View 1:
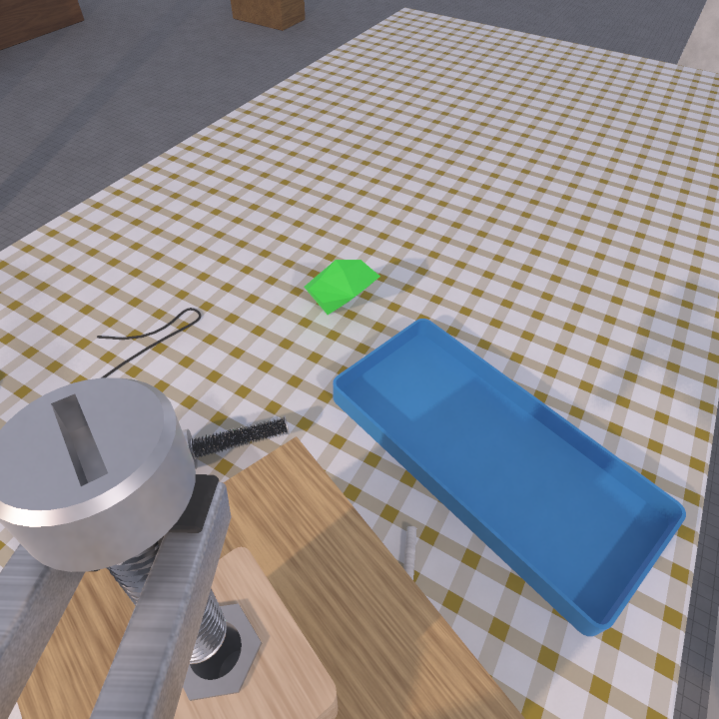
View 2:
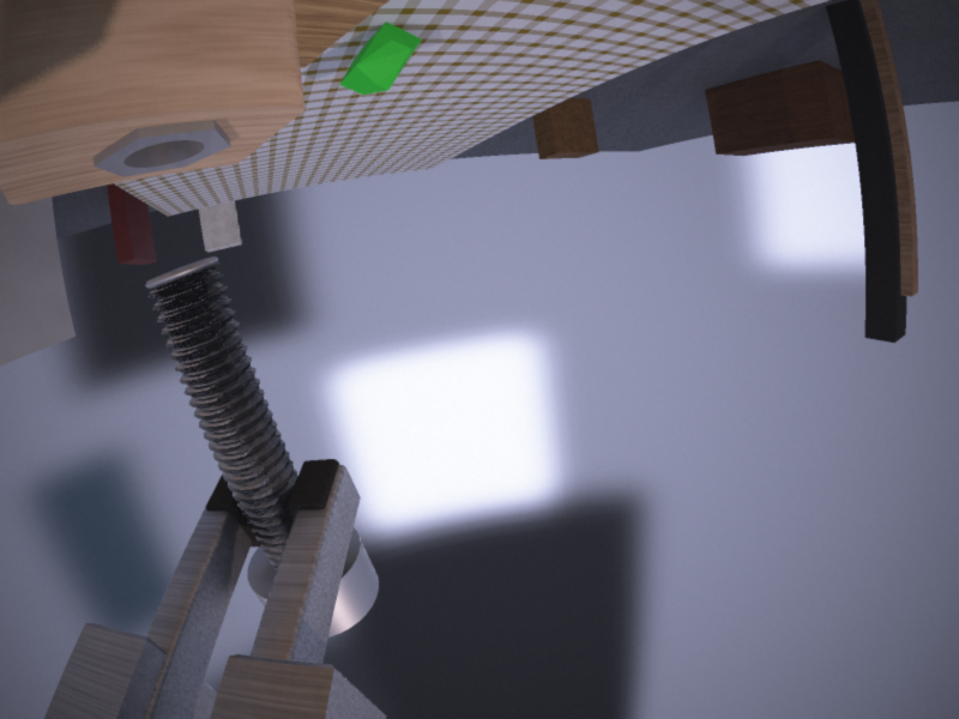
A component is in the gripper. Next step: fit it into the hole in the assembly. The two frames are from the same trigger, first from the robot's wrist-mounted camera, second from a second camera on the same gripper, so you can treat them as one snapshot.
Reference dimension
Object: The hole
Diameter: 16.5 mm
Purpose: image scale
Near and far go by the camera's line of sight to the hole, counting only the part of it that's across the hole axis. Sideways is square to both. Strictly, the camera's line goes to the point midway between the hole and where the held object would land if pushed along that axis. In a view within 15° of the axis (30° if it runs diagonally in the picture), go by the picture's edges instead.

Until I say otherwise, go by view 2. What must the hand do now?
Swing the component's tail end 7° to the left and 5° nearer to the camera, pivoting on its leading end. Then guide it straight in.
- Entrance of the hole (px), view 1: (215, 649)
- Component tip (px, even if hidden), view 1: (198, 633)
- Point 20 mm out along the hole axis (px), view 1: (201, 635)
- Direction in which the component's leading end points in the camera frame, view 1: [0.01, 0.74, 0.68]
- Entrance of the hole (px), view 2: (164, 154)
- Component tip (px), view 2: (180, 268)
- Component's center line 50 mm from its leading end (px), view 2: (266, 486)
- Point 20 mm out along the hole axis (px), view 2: (178, 253)
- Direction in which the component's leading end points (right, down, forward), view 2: [-0.19, -0.91, -0.37]
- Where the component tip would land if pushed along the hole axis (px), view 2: (164, 154)
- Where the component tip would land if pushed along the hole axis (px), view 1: (215, 649)
